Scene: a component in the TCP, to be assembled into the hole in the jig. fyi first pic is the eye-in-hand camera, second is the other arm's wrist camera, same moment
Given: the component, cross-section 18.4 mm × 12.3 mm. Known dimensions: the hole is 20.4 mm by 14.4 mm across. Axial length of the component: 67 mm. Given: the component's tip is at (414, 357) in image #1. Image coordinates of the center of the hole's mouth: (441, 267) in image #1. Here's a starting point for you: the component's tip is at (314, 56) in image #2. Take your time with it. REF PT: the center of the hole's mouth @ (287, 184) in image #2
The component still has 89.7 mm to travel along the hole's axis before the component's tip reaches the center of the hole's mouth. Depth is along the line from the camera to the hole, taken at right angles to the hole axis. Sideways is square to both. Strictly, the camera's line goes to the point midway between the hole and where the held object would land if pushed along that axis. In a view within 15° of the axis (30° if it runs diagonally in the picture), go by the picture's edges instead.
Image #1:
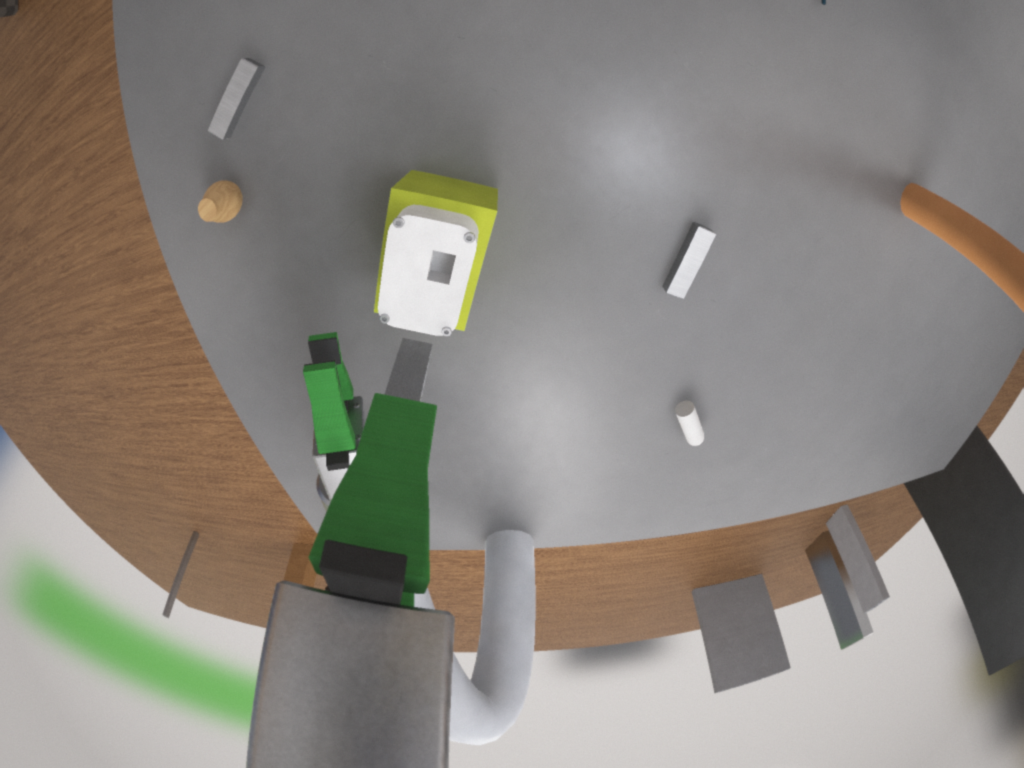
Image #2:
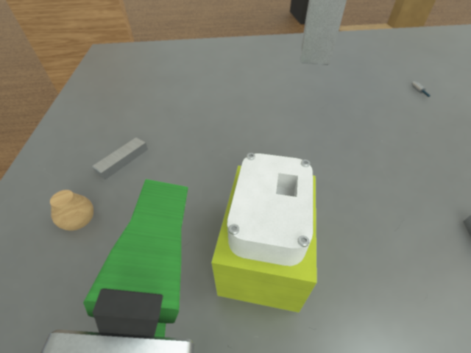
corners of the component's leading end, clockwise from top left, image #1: (405, 338), (430, 343), (424, 374), (400, 369)
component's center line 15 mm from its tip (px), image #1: (408, 380)
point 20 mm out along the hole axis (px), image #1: (436, 282)
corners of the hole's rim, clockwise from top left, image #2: (278, 172), (298, 175), (297, 197), (275, 194)
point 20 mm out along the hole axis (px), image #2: (291, 164)
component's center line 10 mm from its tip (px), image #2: (319, 32)
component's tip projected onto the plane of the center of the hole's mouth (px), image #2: (287, 185)
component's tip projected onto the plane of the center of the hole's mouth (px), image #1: (440, 268)

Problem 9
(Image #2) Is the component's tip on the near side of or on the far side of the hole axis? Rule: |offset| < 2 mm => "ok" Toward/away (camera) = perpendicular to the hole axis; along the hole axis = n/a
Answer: ok
